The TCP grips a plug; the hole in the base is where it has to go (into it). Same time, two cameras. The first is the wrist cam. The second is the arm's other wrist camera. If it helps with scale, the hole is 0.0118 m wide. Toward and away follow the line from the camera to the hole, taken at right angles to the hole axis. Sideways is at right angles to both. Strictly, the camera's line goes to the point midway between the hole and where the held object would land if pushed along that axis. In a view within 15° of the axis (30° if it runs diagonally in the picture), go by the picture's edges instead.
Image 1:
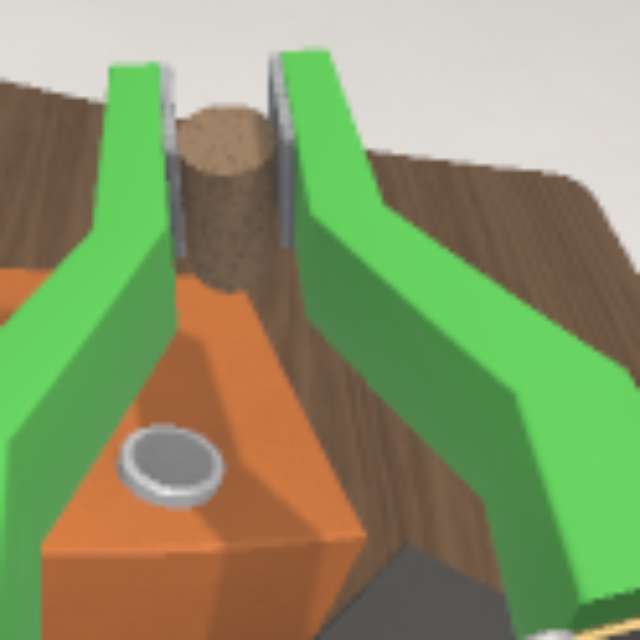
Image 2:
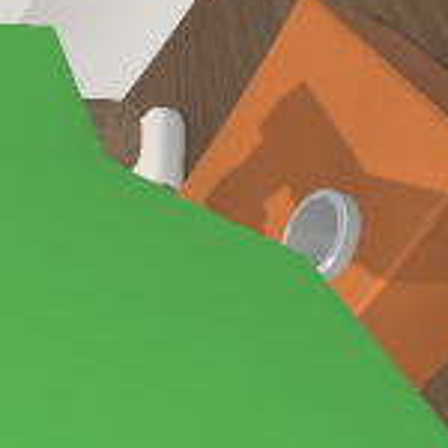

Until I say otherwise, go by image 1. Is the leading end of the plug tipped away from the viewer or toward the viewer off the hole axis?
Away
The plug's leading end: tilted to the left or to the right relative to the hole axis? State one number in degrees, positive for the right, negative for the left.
+12
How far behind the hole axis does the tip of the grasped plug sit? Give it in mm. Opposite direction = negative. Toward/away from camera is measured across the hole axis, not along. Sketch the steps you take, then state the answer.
Image 1: leading end at [231, 264], hole at [173, 458]
Image 2: leading end at [128, 135], hole at [310, 235]
Let g be the gap along the axis, d the offset away from image 1's camera, and s the offset to the right in image 1
s ≈ -0.8 mm
In image 1 it looks 28.0 mm out along the axis: 0.72 g + 0.7 d = 28.0
In image 2 it looks -5.9 mm across the axis (down is positive): -0.82 d - 0.57 s = -5.9
Solving: g = 31.4 mm, d = 7.8 mm
Final answer: +7.8
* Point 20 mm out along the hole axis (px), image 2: [199, 203]
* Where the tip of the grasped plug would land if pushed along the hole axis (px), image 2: [305, 194]
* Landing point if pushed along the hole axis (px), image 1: [178, 424]
